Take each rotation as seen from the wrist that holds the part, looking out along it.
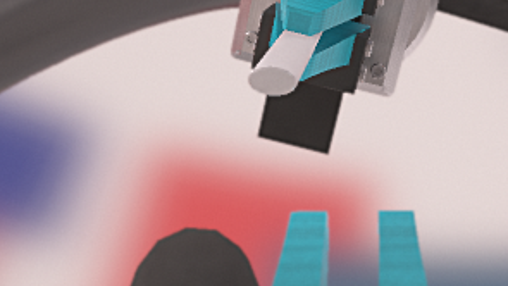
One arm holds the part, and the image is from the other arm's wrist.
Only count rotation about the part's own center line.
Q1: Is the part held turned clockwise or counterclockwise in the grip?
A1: clockwise
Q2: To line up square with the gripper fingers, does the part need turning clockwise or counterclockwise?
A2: counterclockwise
